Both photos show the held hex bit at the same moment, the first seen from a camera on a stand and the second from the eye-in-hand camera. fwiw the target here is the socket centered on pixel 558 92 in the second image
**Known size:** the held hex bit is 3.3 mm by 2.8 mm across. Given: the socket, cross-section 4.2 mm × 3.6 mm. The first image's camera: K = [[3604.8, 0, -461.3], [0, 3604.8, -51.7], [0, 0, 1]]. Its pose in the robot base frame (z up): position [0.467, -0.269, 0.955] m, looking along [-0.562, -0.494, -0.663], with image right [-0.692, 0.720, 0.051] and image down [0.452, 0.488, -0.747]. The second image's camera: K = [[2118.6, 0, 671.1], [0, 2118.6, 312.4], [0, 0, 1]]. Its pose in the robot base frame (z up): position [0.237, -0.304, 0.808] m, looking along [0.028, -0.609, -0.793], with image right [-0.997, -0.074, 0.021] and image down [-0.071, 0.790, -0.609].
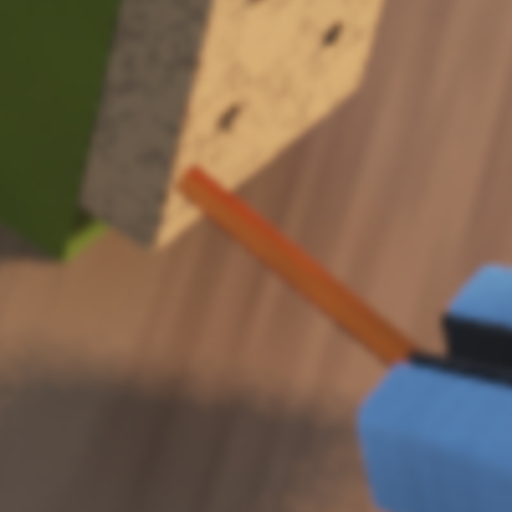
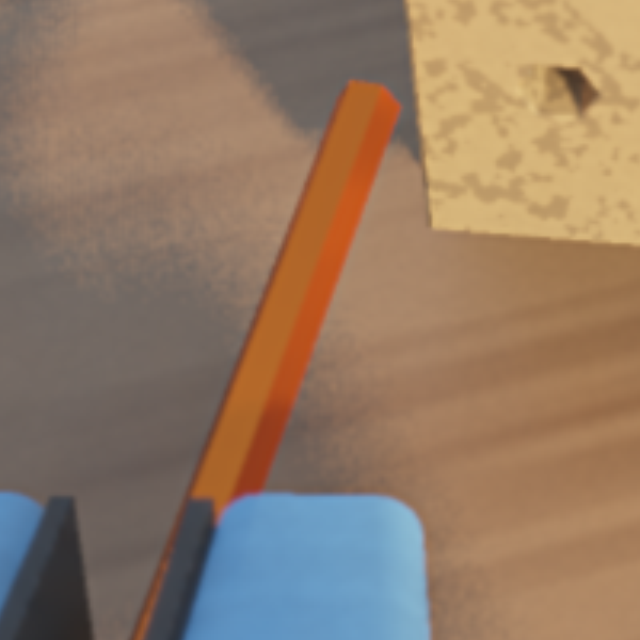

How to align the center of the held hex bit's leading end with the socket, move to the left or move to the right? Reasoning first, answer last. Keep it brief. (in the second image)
Tip at (370,98), socket at (558,92)
Gap along the axis ≈ 2.2 mm
Pushed straight in, it lands at (378,67)
Its miss has a component of 182.0 px to the left
Scale that way ≈ 19.71 px/mm
Offset = 182.0 / 19.71 = 9.2 mm
=> Right
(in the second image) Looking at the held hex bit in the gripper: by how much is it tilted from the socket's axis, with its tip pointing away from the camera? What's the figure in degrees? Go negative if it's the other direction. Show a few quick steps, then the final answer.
If it were straight, the held hex bit would be seen about 48° from end-on
It's seen about 52° from end-on
Its rear end leans 52 - 48 = 4° further from the camera, so its tip points nearer to the camera
=> -4
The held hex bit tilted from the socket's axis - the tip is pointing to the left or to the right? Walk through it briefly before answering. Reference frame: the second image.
Tip at (370,98)
20 mm back along its center line: (248,427)
If it were straight, that would be at (293,424)
The difference has a component of 45.4 px to the left
At about 22.64 px/mm, that's 45.4 / 22.64 = 2.0 mm
Its rear end leans asin(2.0 / 20) = 6° that way, so its tip points to the right
=> Right
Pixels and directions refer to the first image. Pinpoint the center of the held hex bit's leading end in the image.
(185,177)
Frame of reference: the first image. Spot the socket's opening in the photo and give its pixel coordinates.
(225,122)
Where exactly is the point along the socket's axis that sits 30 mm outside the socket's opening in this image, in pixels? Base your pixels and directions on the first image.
(504,301)
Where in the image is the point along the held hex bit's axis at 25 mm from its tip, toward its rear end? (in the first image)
(397,352)
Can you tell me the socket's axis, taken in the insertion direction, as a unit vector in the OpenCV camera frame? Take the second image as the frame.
[0.08, -0.79, 0.61]
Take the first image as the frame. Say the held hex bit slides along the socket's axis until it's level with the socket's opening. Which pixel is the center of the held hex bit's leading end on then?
(166,164)
